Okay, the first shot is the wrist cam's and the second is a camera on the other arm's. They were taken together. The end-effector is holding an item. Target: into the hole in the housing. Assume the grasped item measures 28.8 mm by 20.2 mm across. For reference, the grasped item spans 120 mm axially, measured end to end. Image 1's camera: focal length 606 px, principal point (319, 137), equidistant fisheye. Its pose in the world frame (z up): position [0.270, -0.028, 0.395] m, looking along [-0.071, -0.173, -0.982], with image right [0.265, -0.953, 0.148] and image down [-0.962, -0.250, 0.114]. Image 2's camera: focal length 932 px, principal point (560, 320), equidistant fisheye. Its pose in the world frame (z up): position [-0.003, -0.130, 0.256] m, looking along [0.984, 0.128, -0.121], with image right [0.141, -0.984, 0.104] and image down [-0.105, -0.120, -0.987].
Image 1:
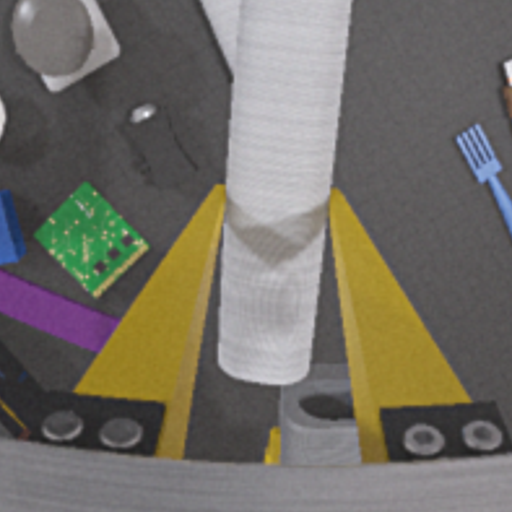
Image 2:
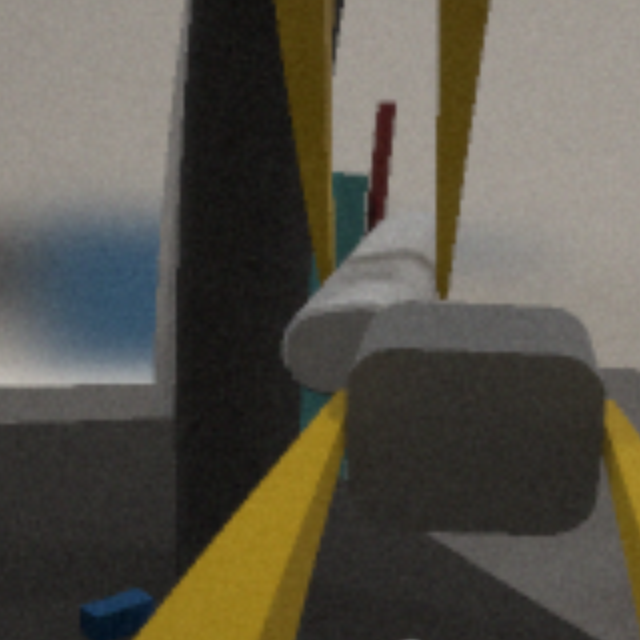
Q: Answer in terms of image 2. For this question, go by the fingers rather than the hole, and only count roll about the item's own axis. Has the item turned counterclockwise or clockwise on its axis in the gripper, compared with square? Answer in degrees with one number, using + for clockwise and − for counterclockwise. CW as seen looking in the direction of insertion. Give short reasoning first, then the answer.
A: Across its tip, its midline runs from (287, 358) to (403, 343)
Square in the fingers, that would run from (286, 349) to (404, 352)
So it's rolled about 9° clockwise
So: 9
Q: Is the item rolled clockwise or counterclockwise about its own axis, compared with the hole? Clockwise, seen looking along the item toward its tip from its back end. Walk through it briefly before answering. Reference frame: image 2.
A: Across its tip, its midline runs from (287, 358) to (403, 343)
Matched to the hole, that would run from (286, 347) to (404, 354)
So it's rolled about 10° clockwise
So: Clockwise
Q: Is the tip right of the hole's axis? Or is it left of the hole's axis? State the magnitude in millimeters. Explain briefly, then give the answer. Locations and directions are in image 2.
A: Tip at (344, 351), hole at (463, 373)
Gap along the axis ≈ 13.2 mm
Pushed straight in, it lands at (334, 373)
Its miss has a component of 124.6 px left
Scale that way ≈ 4.99 px/mm
Offset = 124.6 / 4.99 = 25.0 mm
So: Left, 25.0 mm
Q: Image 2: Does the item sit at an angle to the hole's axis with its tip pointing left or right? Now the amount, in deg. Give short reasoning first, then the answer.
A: Tip at (344, 351)
50 mm back along its center line: (380, 293)
If it were straight, that would be at (373, 285)
The difference has a component of 8.6 px right
At about 3.75 px/mm, that's 8.6 / 3.75 = 2.3 mm
Its back end leans asin(2.3 / 50) = 3° that way, so its tip points left
So: Left, 3 degrees
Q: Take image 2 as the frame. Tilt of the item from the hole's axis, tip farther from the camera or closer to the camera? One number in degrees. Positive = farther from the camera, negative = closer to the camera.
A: -2
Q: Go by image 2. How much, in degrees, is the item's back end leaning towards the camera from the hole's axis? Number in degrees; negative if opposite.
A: -2
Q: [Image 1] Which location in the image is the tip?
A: (263, 366)
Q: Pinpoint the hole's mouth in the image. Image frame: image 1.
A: (341, 399)
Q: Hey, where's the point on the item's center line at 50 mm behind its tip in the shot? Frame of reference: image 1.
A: (274, 223)
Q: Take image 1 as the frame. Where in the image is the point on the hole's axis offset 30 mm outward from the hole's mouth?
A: (349, 327)
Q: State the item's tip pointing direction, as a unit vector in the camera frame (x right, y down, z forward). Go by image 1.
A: [-0.10, 0.96, 0.25]
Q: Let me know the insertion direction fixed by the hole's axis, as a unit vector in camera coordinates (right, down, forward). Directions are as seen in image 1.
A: [-0.07, 0.95, 0.29]
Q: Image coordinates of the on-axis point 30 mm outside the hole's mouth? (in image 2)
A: (467, 325)
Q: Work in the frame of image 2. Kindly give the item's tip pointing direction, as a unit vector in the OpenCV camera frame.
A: [0.03, 0.27, -0.96]
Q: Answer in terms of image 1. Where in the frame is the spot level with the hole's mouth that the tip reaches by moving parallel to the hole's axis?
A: (262, 396)
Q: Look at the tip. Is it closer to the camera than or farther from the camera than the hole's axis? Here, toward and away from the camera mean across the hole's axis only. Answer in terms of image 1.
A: Closer
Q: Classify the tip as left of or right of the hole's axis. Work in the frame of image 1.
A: Left
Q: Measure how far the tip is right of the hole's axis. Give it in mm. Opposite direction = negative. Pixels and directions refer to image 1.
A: -26.0
